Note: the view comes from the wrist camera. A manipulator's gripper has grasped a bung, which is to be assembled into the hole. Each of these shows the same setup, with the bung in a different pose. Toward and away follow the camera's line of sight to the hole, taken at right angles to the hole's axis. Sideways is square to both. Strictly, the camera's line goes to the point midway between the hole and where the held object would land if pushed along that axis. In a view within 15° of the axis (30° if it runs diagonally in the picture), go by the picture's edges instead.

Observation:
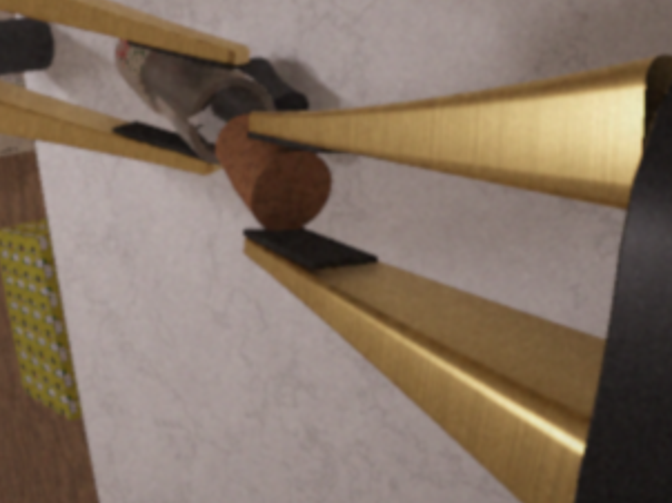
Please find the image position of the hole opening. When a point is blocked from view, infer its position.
x=232, y=122
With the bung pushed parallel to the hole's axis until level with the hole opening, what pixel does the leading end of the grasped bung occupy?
x=231, y=132

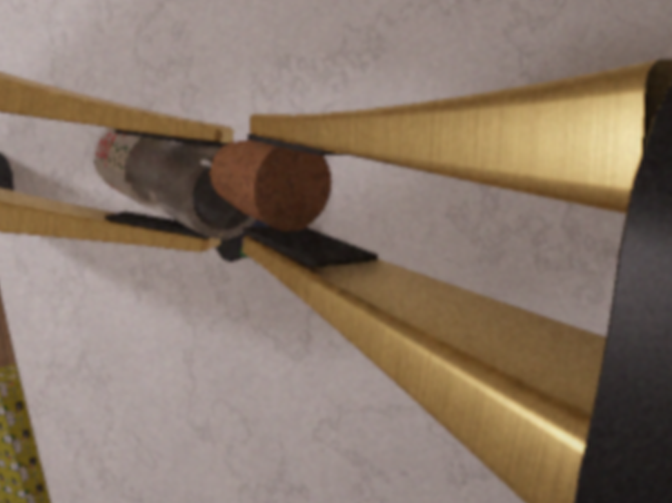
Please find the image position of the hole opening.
x=225, y=195
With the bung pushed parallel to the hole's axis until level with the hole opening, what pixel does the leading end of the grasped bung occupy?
x=217, y=164

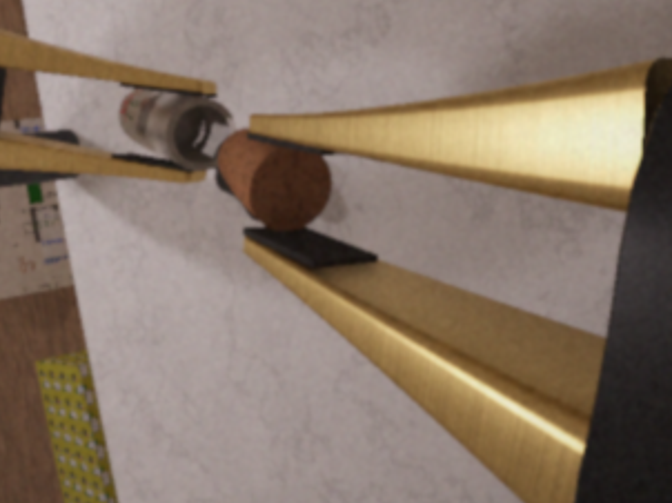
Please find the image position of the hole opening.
x=202, y=134
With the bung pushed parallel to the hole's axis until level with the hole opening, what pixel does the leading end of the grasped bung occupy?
x=187, y=133

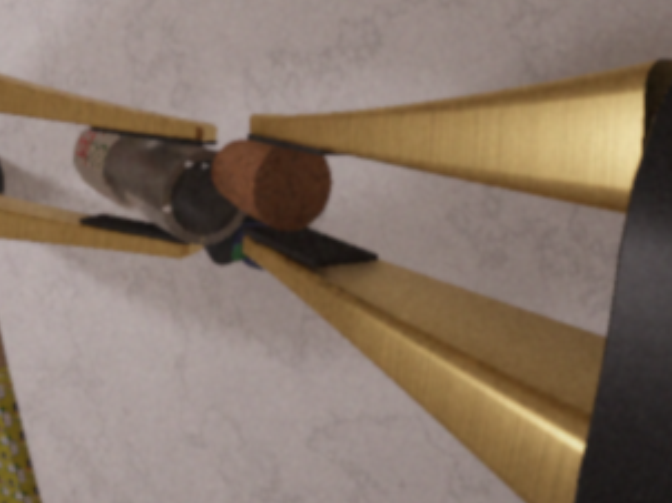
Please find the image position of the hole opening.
x=206, y=197
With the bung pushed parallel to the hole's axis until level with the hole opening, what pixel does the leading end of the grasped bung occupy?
x=237, y=168

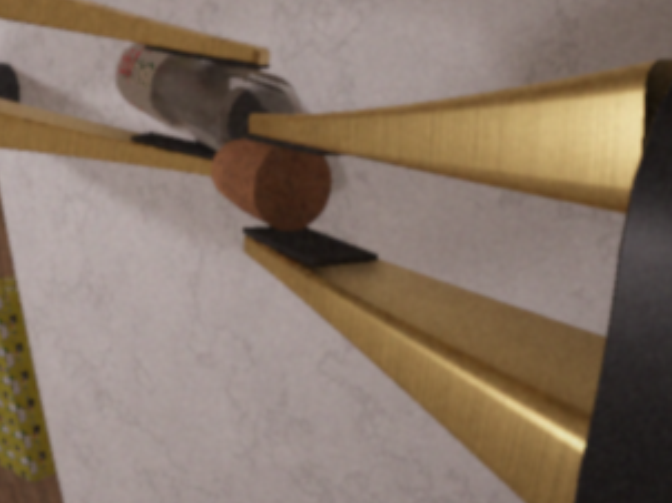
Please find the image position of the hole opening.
x=261, y=121
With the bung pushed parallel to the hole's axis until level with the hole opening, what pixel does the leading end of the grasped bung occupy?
x=234, y=167

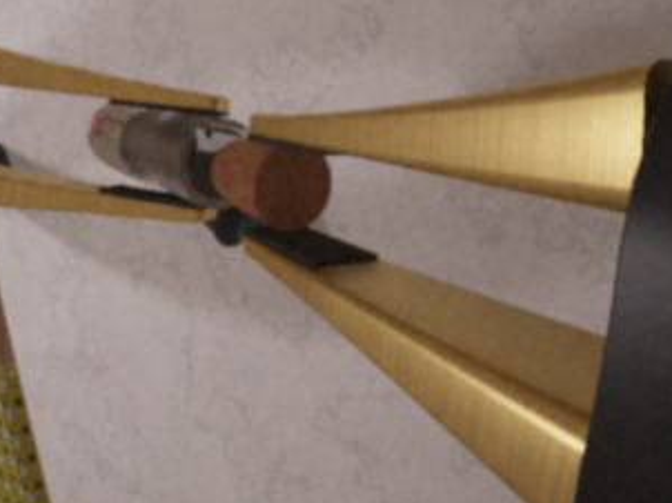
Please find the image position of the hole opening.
x=221, y=164
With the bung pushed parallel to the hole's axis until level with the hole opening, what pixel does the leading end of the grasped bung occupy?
x=221, y=164

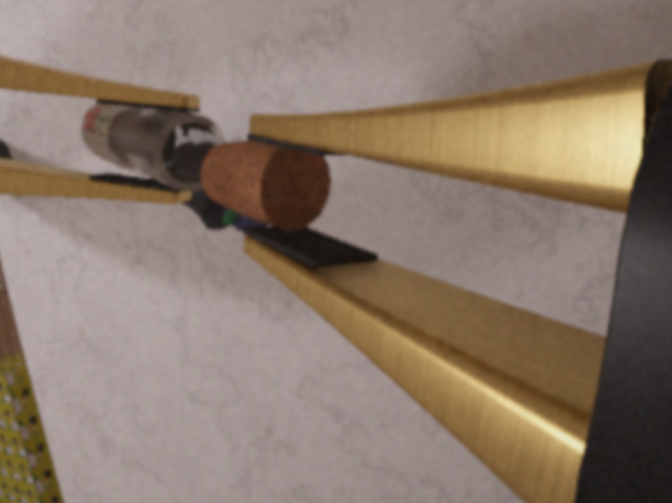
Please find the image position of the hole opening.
x=191, y=153
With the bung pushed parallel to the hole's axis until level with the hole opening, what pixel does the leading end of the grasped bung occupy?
x=163, y=151
